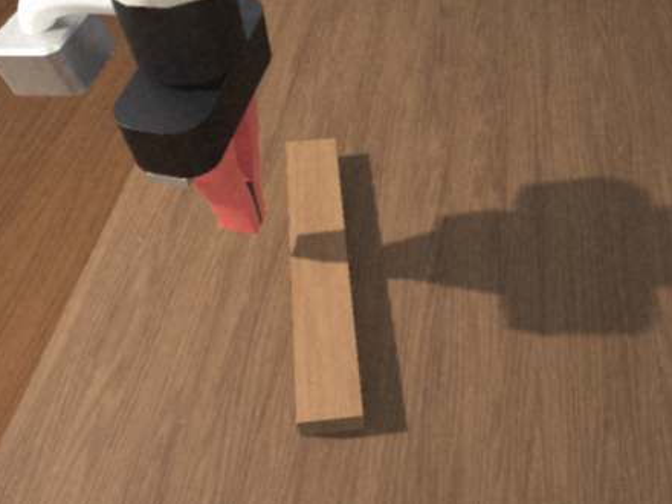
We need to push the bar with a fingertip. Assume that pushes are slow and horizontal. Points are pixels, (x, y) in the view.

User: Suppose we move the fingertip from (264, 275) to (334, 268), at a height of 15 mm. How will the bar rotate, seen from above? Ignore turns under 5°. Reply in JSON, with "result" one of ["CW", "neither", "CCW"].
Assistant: {"result": "CCW"}
